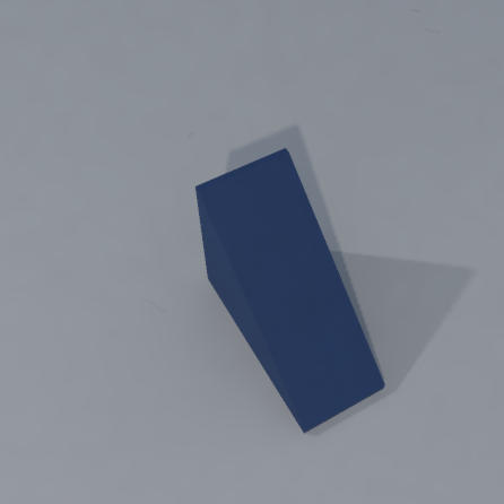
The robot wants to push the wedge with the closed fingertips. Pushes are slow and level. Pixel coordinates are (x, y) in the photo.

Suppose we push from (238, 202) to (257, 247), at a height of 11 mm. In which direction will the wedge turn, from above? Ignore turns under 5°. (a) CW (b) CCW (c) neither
c
